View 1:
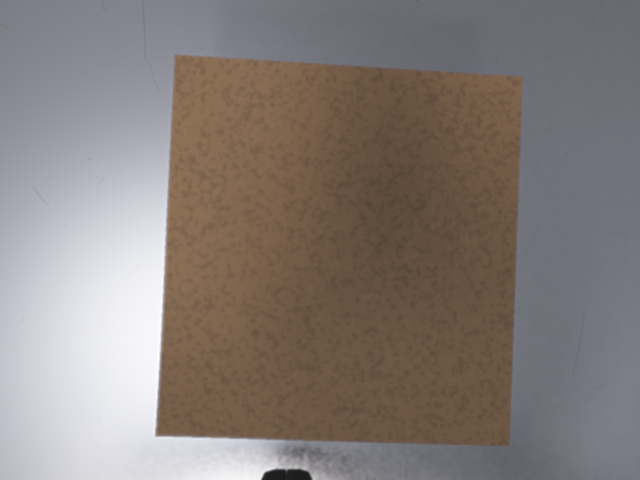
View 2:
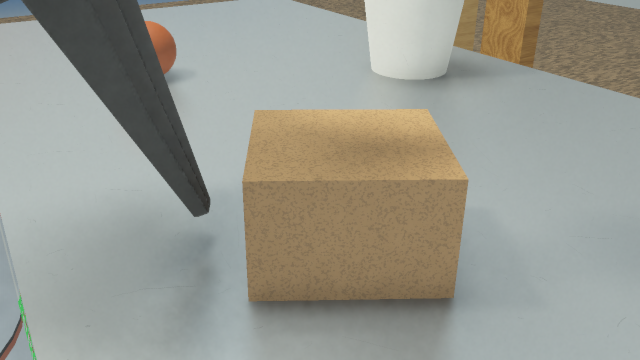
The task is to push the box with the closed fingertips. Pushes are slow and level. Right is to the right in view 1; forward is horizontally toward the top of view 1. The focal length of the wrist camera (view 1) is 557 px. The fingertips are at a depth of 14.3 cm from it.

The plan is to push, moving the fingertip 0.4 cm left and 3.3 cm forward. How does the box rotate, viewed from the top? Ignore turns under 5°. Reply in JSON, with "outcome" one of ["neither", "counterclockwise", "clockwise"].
{"outcome": "clockwise"}
